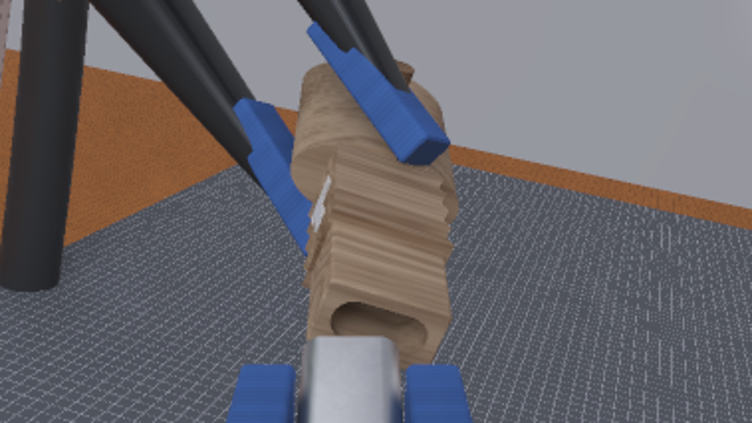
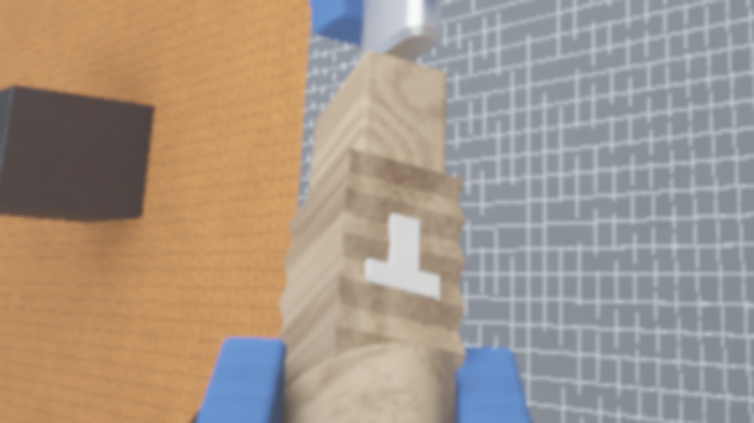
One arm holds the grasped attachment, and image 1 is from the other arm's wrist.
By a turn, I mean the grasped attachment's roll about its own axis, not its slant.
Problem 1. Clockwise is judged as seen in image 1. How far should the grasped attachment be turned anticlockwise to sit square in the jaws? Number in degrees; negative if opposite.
-22
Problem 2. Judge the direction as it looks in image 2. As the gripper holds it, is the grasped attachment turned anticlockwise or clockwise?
clockwise
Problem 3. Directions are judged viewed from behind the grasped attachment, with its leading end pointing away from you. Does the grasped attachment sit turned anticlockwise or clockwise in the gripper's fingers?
clockwise
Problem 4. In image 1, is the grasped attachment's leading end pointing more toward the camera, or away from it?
toward
